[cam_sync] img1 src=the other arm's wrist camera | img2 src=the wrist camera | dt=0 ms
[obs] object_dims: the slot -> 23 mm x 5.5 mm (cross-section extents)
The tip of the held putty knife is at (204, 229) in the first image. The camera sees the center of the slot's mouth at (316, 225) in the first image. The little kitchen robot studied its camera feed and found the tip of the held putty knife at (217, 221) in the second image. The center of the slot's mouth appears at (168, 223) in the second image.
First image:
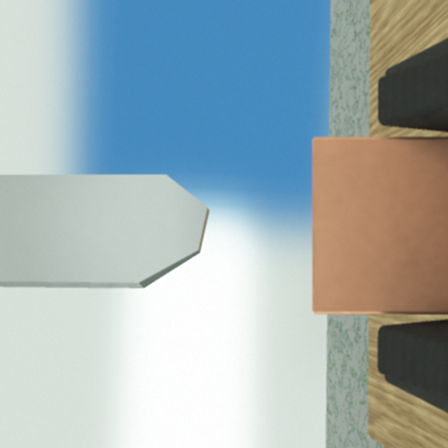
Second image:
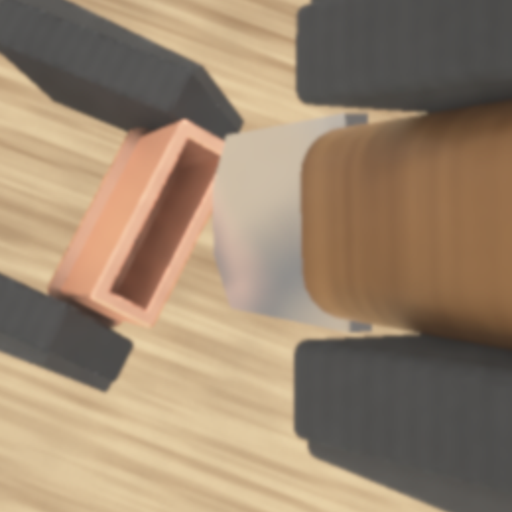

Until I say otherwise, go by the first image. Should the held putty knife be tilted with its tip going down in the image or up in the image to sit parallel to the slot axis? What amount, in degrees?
0°
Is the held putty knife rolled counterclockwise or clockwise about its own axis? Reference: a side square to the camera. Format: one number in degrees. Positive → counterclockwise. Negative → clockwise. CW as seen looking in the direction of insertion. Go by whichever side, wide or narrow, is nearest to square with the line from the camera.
29
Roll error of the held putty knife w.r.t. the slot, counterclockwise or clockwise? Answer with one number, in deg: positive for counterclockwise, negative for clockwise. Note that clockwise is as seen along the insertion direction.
29
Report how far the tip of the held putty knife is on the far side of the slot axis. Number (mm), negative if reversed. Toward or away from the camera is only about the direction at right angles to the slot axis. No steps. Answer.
1.8
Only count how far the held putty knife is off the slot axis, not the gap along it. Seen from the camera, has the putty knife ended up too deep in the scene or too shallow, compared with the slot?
Too deep
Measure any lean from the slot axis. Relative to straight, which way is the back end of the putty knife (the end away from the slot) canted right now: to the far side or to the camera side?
Far side
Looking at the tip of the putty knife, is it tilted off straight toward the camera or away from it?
Toward
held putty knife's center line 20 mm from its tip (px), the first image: (83, 229)
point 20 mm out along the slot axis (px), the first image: (190, 225)
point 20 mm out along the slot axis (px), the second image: (205, 219)
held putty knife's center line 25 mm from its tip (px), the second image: (288, 222)
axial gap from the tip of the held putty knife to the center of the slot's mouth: 18.4 mm
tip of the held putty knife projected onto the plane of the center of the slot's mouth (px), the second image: (182, 224)
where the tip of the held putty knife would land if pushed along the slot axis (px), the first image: (318, 230)
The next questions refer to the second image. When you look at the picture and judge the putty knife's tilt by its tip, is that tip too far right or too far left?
The tip is too far left.
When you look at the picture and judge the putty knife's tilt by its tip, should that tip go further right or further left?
The tip should go further right.
